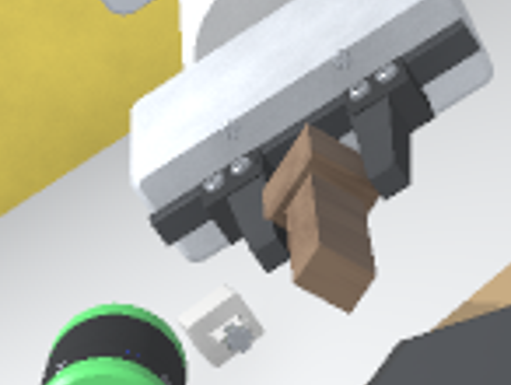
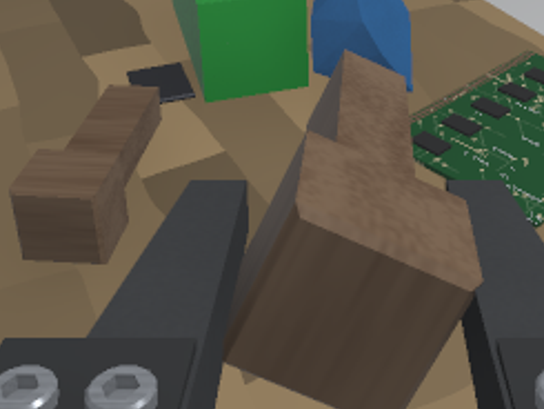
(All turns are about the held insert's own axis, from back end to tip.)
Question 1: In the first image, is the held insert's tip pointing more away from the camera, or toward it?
Toward

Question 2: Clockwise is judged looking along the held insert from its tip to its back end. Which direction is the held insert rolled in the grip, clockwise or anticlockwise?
Anticlockwise

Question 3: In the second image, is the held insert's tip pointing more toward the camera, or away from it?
Away
